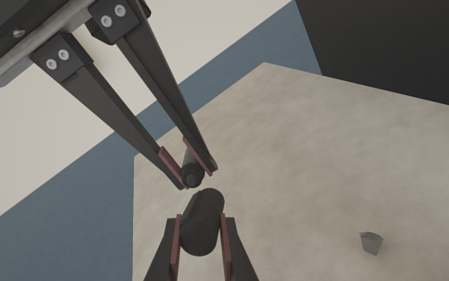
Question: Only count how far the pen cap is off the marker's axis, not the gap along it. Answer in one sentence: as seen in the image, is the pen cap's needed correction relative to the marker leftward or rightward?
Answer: Its needed correction is leftward.

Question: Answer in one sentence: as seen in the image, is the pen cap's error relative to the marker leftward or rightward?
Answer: Its error is rightward.

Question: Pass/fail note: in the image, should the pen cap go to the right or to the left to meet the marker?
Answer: To the left

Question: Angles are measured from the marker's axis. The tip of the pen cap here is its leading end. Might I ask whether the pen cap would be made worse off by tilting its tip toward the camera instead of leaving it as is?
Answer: No

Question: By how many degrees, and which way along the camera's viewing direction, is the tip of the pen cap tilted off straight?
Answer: 9.4° away from the camera

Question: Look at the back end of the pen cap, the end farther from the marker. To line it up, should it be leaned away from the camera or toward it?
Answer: Away

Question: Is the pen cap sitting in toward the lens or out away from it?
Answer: out

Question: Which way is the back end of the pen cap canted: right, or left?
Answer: It's canted left.
